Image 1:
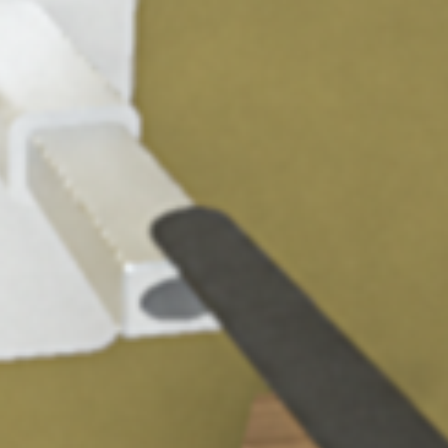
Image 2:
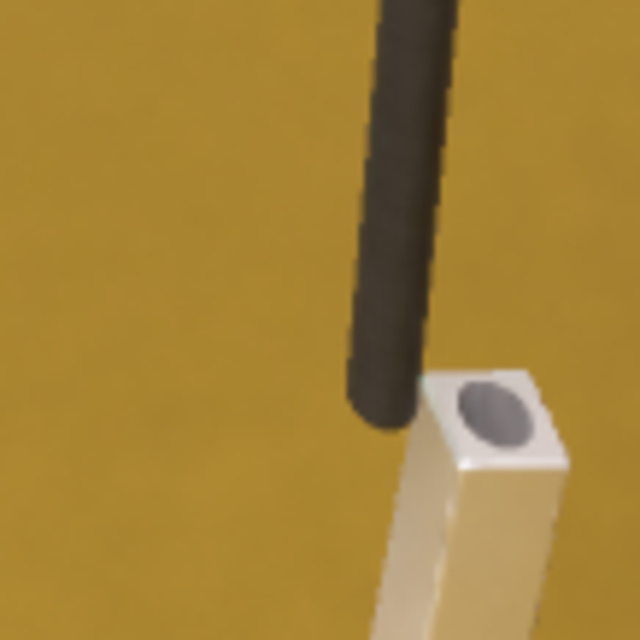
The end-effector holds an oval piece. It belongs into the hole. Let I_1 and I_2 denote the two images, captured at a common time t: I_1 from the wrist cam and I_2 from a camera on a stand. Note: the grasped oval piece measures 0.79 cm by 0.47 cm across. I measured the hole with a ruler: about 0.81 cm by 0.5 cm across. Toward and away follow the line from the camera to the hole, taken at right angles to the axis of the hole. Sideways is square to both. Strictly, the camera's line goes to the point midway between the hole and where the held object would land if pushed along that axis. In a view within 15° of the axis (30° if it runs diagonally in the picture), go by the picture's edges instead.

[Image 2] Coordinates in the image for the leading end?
[381, 399]
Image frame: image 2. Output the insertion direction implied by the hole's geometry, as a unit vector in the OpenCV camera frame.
[-0.08, 0.74, 0.67]
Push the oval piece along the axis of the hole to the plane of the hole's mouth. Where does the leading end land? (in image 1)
[183, 220]
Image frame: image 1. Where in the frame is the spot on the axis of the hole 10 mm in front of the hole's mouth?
[224, 354]
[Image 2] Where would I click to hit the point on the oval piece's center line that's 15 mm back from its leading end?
[399, 214]
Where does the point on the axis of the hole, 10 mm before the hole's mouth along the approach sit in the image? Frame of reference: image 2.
[520, 288]
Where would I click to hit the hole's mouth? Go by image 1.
[182, 298]
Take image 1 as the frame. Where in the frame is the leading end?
[190, 228]
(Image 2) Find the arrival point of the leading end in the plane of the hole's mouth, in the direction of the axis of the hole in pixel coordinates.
[377, 421]
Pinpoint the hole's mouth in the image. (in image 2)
[495, 414]
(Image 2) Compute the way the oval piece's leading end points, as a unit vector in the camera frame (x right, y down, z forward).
[0.01, 0.69, 0.72]
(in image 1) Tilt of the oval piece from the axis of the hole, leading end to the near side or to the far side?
far side
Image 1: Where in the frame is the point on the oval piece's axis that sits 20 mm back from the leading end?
[273, 321]
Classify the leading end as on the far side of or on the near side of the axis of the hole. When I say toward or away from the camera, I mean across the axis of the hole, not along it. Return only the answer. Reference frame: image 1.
near side
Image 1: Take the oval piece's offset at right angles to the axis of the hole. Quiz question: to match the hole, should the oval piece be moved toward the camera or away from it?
Away from it
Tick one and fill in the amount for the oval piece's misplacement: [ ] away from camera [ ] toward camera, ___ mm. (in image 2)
Toward camera, 3.2 mm
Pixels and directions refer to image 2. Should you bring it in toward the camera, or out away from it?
Out away from it
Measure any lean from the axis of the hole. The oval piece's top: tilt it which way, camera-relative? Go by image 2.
Away from the camera.
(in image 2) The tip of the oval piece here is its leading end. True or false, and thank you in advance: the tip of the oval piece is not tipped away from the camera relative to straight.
False
